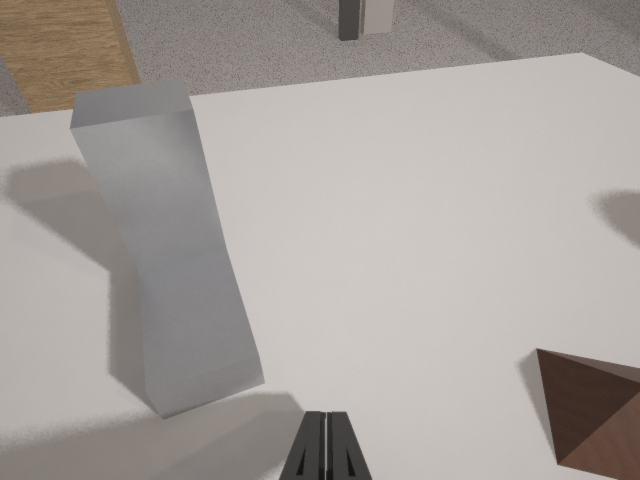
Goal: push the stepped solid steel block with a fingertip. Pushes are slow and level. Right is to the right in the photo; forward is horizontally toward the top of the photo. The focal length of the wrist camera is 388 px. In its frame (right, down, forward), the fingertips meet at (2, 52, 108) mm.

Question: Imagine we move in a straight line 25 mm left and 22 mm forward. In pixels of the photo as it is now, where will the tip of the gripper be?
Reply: (246, 356)

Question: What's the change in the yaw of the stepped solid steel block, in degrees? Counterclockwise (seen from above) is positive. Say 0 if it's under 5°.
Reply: 0
